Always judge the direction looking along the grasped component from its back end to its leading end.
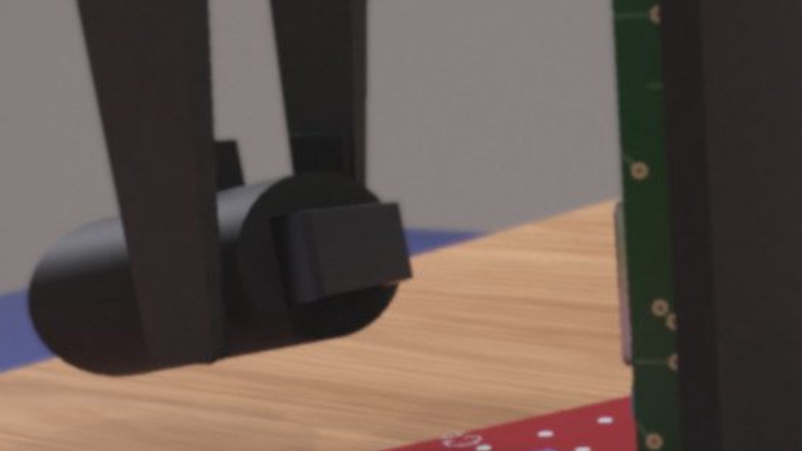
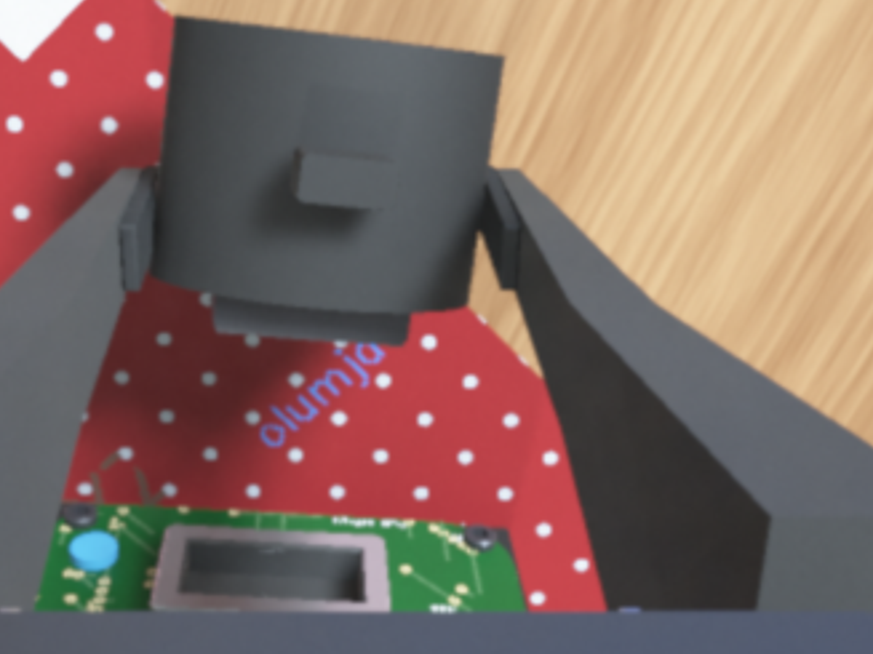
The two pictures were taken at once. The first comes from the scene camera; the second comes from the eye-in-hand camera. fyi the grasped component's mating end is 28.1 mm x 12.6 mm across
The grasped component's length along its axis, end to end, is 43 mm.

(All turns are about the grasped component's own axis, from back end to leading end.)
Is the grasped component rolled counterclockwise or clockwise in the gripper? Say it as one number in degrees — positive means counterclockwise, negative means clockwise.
7.7
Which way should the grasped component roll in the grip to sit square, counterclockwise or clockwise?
clockwise
